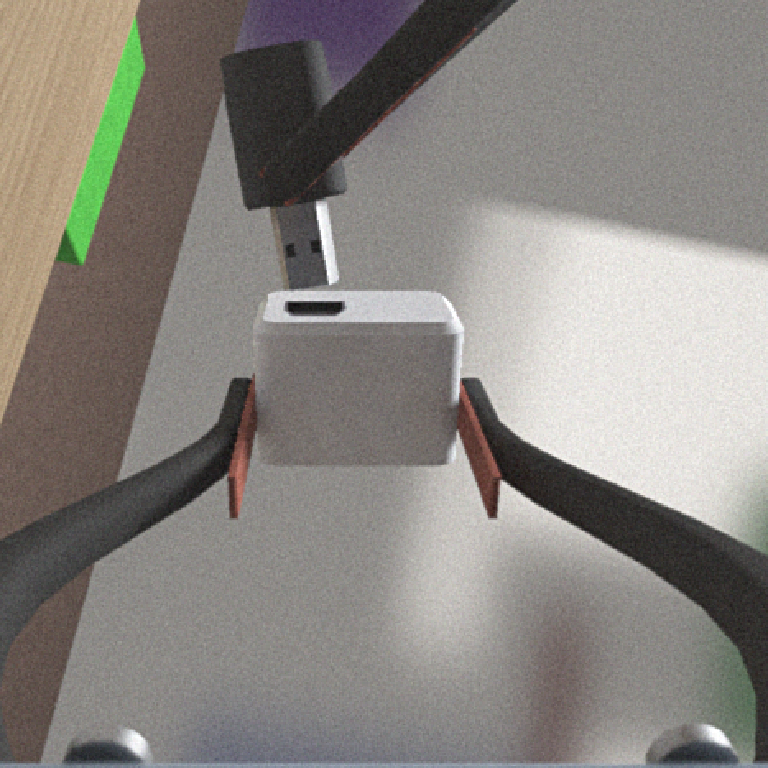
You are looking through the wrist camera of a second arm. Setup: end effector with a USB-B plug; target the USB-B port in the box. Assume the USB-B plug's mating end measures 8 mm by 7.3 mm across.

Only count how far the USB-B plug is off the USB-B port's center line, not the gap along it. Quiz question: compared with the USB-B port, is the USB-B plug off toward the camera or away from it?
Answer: Toward it
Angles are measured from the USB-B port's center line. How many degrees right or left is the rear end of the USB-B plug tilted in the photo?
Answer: 9° left.
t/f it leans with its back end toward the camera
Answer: false
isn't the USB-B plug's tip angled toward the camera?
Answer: yes
